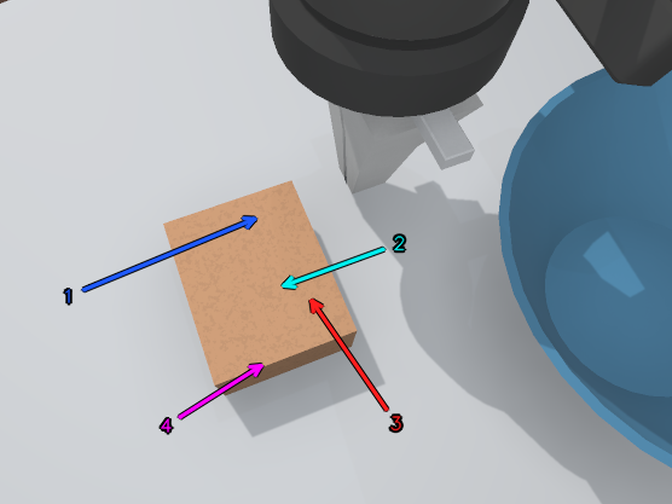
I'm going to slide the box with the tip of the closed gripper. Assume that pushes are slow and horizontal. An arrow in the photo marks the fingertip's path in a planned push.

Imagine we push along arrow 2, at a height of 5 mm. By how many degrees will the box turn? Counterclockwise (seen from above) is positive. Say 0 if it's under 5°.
0
